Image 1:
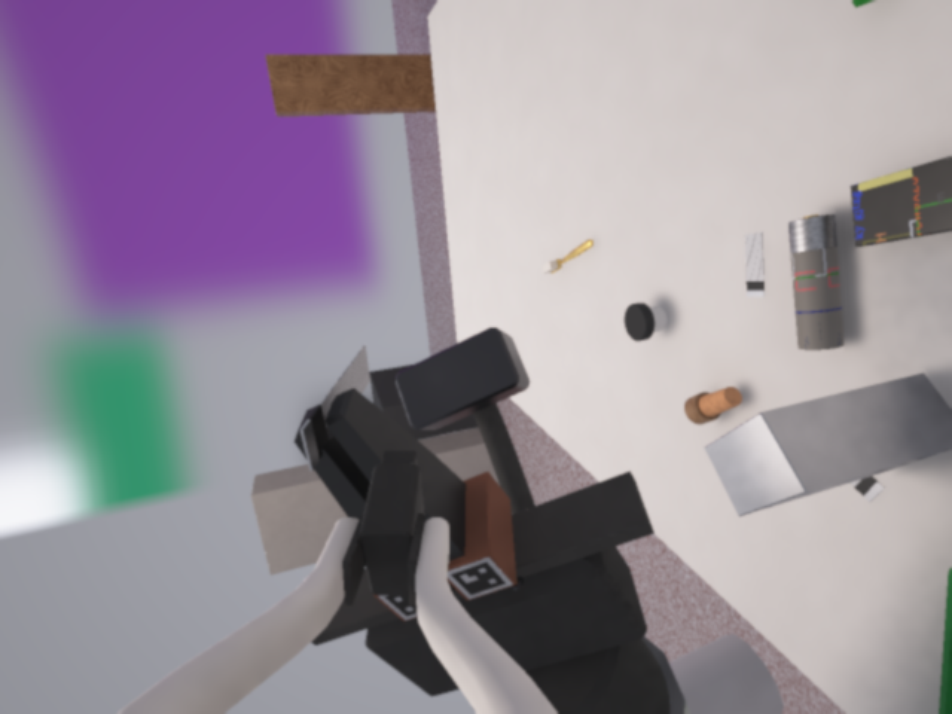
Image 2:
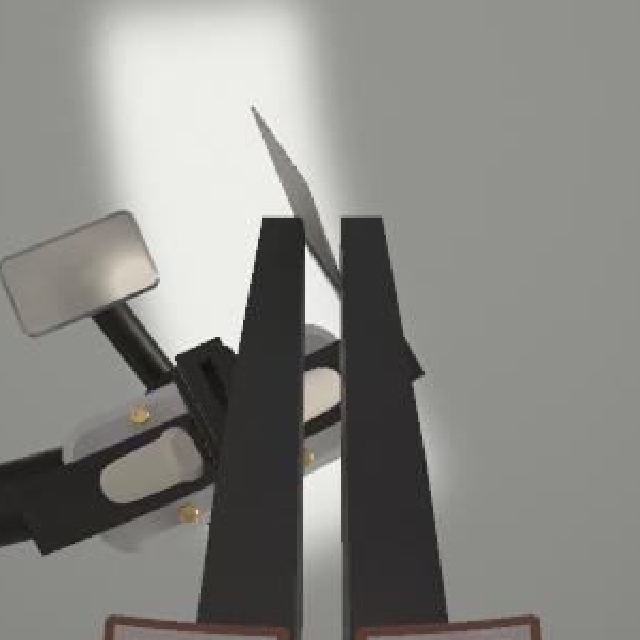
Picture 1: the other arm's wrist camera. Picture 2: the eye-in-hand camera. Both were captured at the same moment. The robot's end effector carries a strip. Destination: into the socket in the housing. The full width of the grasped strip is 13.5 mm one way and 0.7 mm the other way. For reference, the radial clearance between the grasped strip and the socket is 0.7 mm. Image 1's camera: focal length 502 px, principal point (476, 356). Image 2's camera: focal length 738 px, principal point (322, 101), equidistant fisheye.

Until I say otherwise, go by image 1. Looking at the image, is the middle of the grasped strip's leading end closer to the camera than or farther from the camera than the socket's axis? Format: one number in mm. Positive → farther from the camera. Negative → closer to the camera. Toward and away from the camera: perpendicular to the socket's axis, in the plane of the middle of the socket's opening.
-1.2

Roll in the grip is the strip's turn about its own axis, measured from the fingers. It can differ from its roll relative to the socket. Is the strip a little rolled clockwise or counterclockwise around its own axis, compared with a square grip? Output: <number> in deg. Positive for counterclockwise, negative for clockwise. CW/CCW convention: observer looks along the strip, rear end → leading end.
30

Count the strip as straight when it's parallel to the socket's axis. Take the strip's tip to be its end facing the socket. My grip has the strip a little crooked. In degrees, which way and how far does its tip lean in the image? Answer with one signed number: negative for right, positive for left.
12°

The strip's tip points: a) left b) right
a

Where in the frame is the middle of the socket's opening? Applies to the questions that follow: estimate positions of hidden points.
(403, 479)

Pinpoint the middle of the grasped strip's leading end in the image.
(306, 450)

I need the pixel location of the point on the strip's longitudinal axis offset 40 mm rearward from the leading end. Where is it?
(367, 363)

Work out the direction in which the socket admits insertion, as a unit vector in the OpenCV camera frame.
[0.00, 0.58, -0.82]

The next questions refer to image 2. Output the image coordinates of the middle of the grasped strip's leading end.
(333, 287)

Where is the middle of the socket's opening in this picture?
(224, 399)

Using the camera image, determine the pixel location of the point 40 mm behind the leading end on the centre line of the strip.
(277, 143)

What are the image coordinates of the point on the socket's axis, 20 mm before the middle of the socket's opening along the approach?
(203, 336)

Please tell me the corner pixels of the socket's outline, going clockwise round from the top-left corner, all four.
(198, 363), (209, 358), (253, 437), (240, 443)

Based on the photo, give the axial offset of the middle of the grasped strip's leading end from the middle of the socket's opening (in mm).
1.6 mm

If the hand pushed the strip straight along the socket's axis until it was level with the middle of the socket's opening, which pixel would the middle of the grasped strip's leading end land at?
(333, 292)

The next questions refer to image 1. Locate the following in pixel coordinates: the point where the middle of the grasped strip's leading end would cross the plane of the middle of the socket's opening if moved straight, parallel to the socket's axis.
(304, 455)

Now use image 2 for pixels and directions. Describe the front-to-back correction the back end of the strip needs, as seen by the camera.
Leaning away from the camera

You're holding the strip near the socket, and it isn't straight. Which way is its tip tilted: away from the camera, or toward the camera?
away
